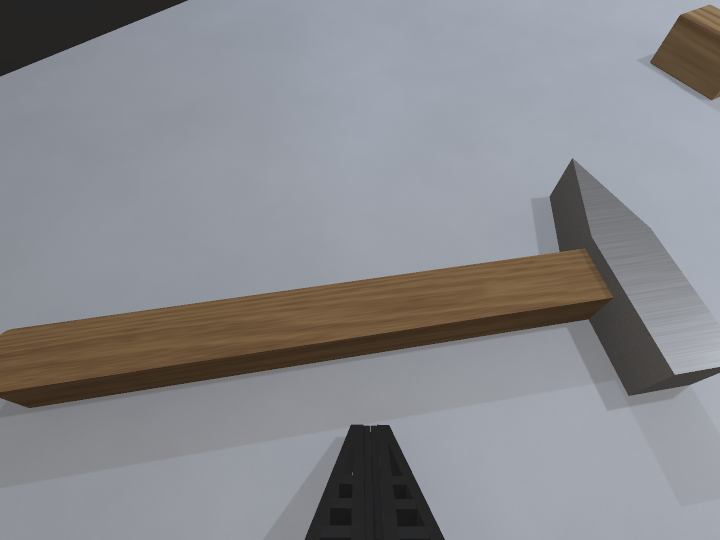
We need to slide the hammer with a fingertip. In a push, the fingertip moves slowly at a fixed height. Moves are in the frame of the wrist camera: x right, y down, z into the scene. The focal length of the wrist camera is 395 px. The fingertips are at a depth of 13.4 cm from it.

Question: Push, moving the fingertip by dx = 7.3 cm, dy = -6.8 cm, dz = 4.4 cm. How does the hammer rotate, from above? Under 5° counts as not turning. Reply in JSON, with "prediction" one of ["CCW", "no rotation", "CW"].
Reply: {"prediction": "CW"}
